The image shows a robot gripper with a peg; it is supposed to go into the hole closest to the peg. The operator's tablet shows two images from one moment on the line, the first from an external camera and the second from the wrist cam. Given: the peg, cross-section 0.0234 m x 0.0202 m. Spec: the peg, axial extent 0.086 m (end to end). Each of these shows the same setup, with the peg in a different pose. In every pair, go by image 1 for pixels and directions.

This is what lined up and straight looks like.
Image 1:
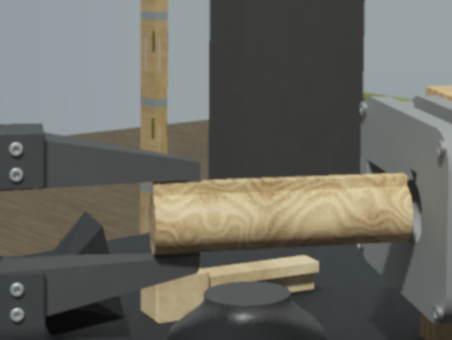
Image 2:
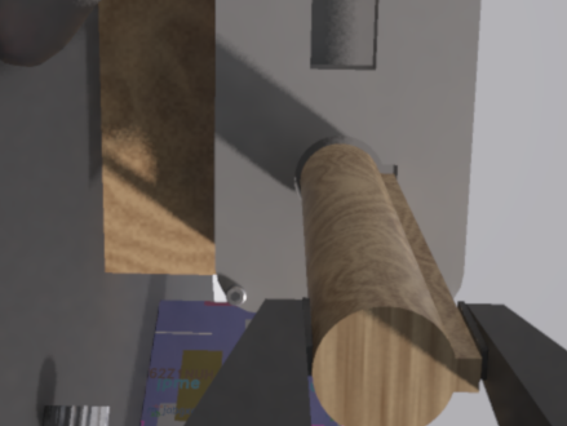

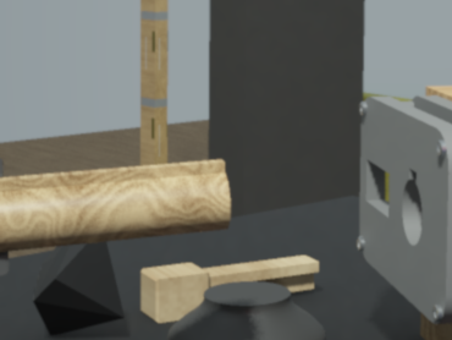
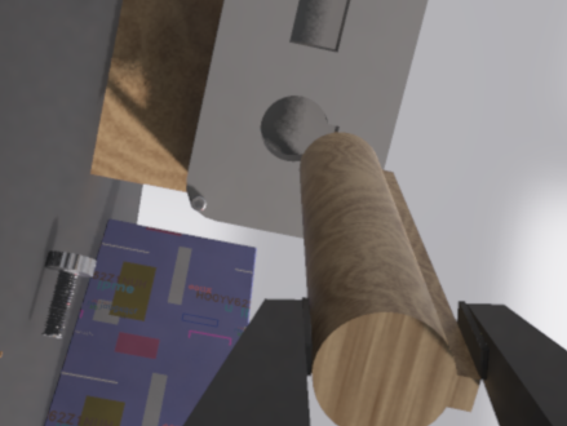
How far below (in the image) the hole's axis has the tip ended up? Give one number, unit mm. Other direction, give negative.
-7.0
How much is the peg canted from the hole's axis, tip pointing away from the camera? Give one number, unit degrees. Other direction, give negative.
+2
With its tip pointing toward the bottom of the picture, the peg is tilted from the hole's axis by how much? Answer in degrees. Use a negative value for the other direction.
-3
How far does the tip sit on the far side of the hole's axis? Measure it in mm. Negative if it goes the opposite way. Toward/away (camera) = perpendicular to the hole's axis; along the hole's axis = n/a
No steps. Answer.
+6.0
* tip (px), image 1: [224, 199]
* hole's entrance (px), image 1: [412, 212]

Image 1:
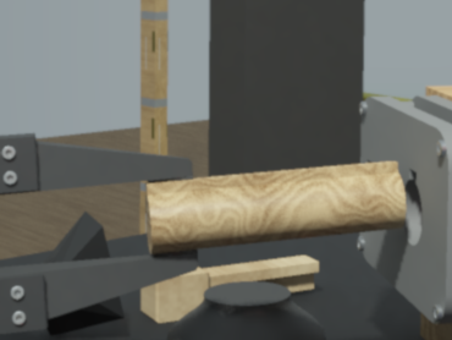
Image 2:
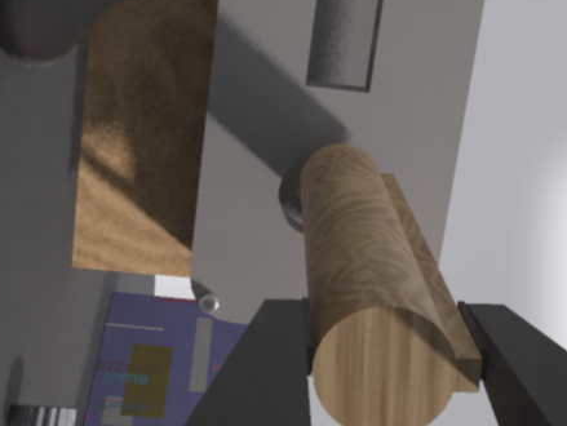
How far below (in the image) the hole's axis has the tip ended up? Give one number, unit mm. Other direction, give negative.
-4.6
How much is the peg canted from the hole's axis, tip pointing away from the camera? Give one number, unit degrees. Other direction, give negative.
-1
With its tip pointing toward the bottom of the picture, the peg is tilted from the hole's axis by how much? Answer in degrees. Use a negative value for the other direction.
-3
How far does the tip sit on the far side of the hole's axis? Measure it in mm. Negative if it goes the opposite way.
+4.5
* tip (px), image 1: [397, 199]
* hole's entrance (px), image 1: [412, 212]
